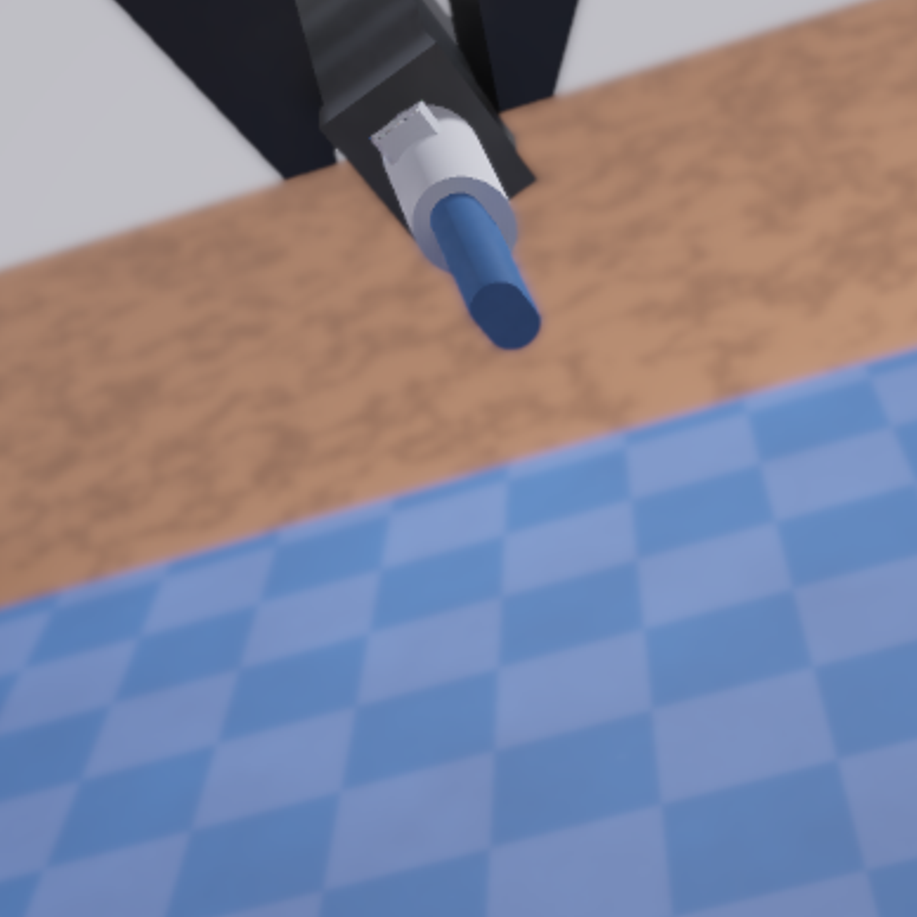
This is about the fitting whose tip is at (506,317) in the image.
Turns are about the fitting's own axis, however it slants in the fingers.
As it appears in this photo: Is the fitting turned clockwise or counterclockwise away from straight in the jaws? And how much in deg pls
22° counterclockwise
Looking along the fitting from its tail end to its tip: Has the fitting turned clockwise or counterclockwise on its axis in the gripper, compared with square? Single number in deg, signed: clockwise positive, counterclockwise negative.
22
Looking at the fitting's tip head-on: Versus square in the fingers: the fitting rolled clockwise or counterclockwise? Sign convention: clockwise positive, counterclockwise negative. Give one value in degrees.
-22
